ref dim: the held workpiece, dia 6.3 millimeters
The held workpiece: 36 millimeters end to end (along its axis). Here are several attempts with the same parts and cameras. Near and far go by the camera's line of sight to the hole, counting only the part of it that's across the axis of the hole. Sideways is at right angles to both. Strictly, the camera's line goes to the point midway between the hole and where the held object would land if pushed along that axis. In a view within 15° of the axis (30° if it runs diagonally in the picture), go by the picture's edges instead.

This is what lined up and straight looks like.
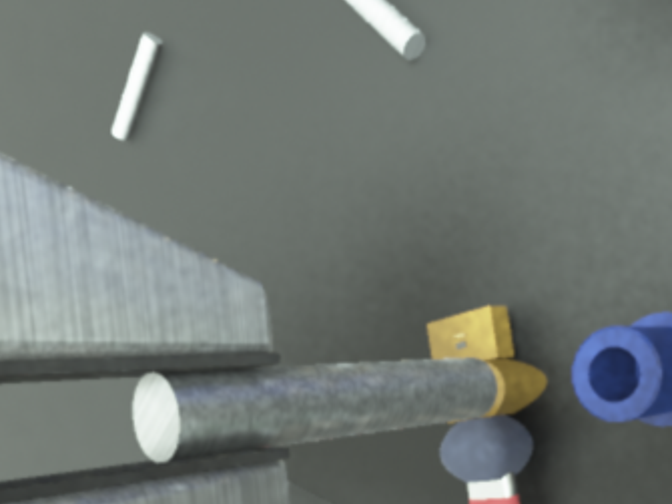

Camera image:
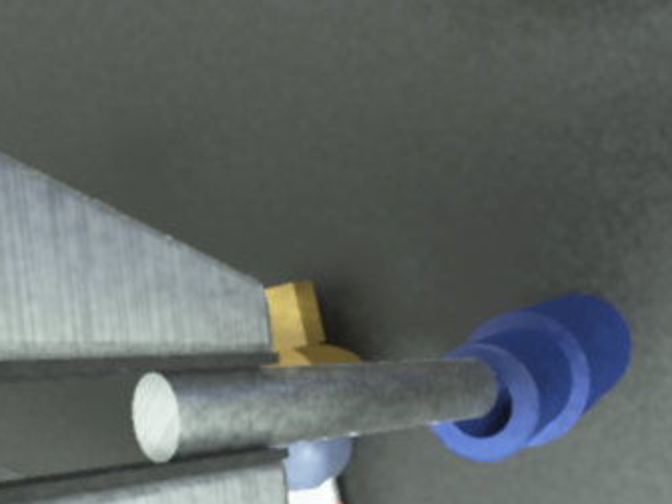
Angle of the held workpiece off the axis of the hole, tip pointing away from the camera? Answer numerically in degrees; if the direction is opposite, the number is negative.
-12

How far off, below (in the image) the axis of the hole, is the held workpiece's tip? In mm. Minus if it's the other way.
-1.8
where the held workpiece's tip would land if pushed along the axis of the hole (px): (477, 385)
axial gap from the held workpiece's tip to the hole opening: 1.3 mm

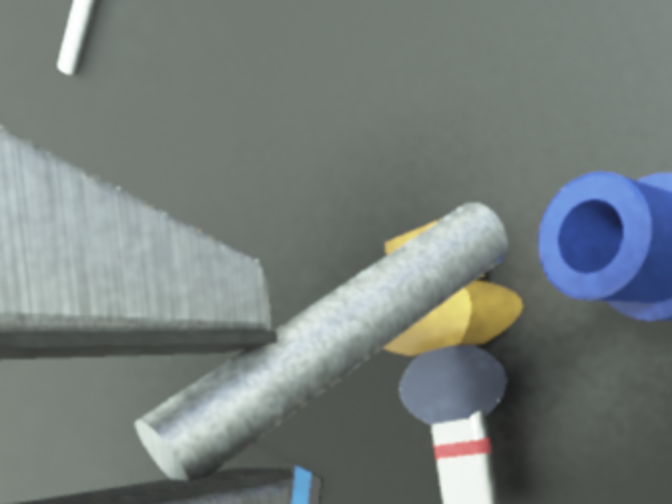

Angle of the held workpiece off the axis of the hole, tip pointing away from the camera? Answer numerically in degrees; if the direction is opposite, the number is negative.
-2

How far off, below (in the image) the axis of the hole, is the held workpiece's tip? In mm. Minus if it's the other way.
+1.4

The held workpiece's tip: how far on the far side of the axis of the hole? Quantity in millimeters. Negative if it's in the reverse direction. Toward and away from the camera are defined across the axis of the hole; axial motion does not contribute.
+3.7
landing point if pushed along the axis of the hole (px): (556, 245)
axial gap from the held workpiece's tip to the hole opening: 13.7 mm

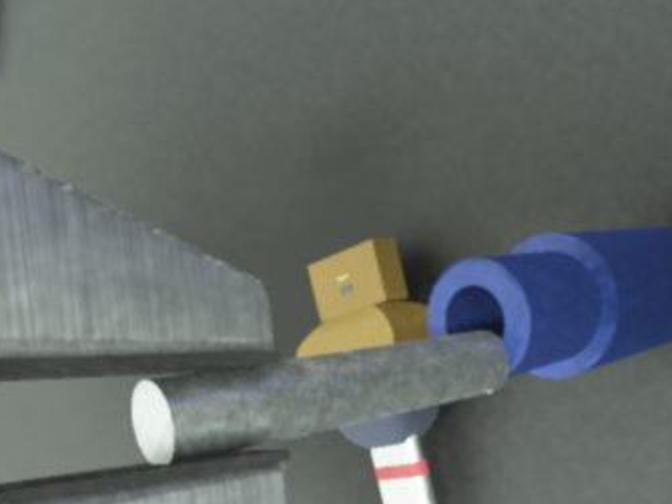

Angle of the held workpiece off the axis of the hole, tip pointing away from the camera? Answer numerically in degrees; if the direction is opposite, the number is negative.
-5

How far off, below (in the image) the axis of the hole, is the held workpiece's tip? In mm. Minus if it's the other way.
+4.2

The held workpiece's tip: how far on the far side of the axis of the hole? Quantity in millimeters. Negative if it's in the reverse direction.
-0.6
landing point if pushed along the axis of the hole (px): (487, 361)
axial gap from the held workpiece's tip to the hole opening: 0.4 mm

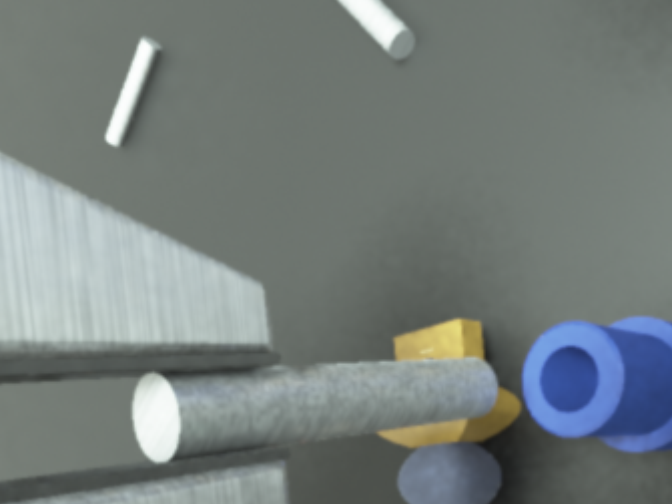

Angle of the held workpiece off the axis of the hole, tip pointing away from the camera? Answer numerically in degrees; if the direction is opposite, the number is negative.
+2

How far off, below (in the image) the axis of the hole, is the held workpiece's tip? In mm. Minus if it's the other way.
+1.6

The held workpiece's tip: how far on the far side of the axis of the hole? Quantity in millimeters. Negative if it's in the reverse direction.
+4.1
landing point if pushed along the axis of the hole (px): (536, 391)
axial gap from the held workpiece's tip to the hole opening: 11.7 mm

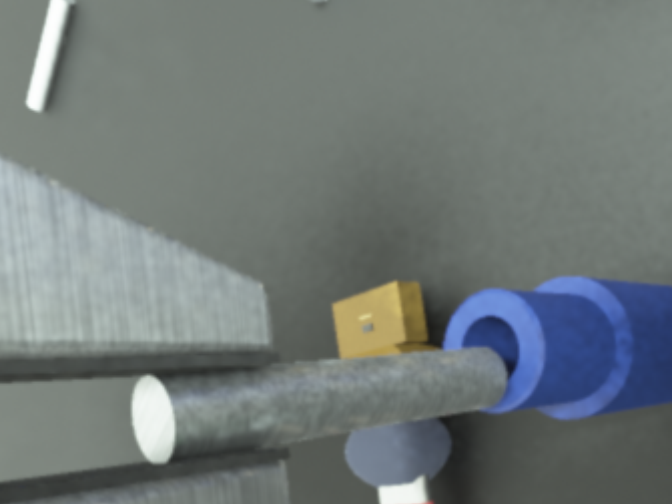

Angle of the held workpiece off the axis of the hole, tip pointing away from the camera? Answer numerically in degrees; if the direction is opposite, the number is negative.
-3

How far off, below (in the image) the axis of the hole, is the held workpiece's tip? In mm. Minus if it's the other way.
+2.7

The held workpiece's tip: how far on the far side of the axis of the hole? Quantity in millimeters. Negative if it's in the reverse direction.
-0.2
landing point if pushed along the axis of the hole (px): (492, 376)
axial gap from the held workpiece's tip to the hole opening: 1.7 mm

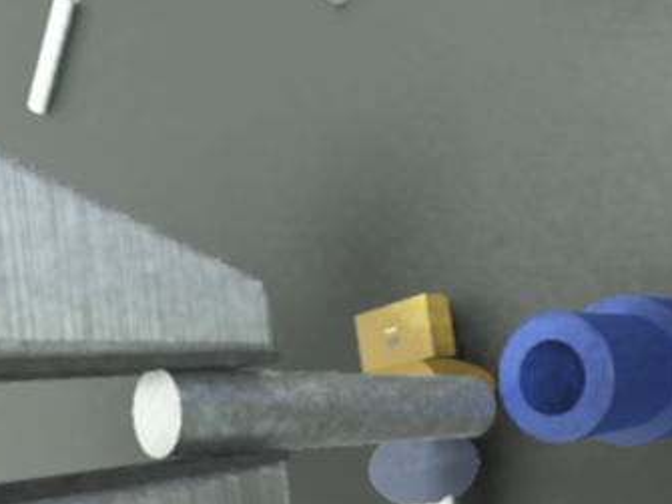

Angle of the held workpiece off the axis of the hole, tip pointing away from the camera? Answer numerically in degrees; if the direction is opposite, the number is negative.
0

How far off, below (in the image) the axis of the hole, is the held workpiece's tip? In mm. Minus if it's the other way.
+2.0

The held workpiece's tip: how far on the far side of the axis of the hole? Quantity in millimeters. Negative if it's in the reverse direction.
+9.0
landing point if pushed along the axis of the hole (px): (479, 405)
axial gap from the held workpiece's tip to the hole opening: 1.6 mm

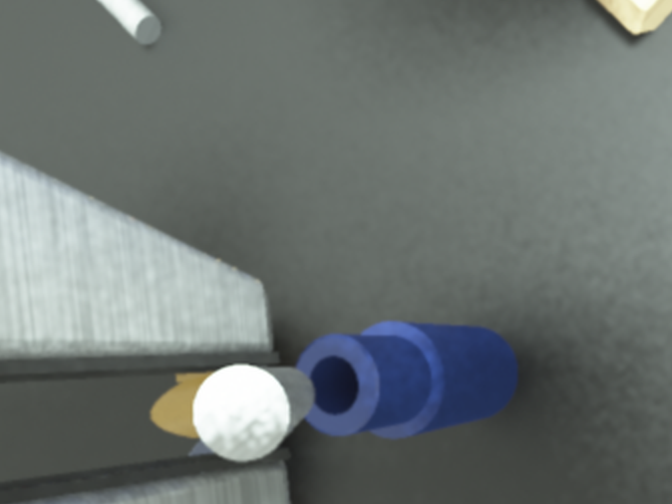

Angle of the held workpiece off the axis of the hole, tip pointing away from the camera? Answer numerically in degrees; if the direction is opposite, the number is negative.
+32

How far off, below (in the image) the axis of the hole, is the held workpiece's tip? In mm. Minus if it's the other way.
+0.6

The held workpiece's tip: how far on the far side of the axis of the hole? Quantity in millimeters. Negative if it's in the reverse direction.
0.0
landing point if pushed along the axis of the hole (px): (334, 390)
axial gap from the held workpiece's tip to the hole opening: 10.1 mm
